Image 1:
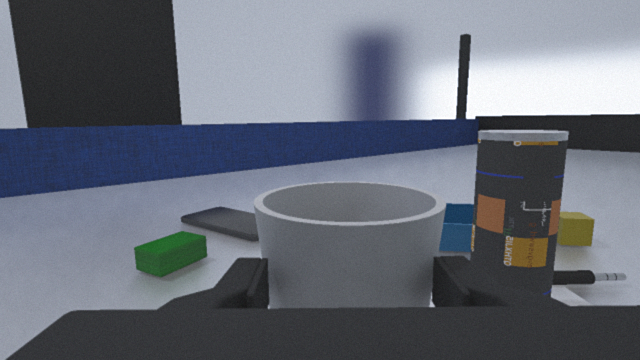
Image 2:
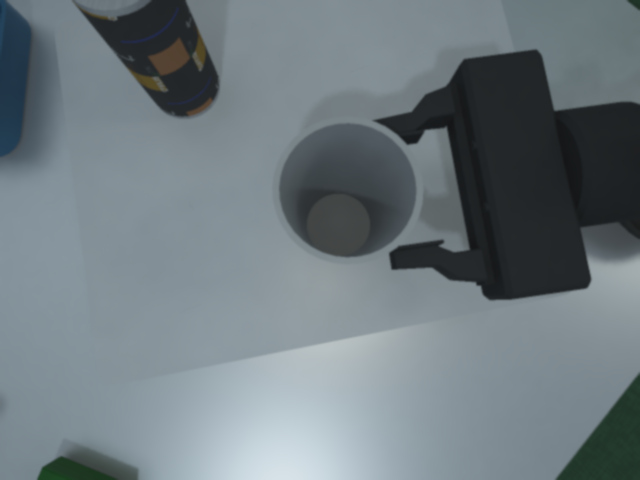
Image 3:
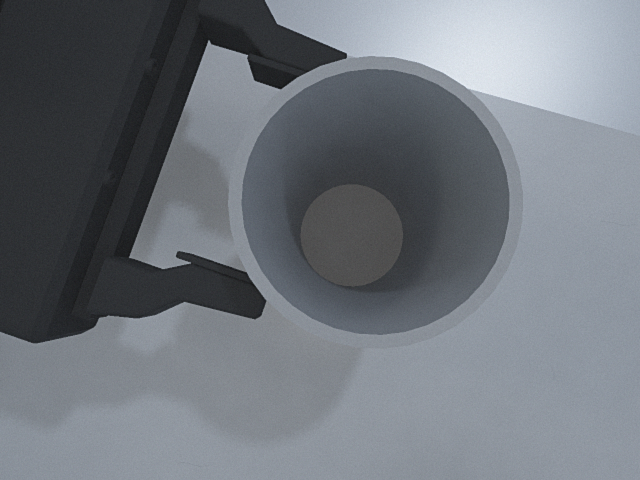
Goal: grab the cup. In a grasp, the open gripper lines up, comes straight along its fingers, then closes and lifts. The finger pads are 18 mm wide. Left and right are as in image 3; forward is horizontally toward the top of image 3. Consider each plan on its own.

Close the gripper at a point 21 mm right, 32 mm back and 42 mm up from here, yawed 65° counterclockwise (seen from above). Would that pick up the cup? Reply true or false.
false

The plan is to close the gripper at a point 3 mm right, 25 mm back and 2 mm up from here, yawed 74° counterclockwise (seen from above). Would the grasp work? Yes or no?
No
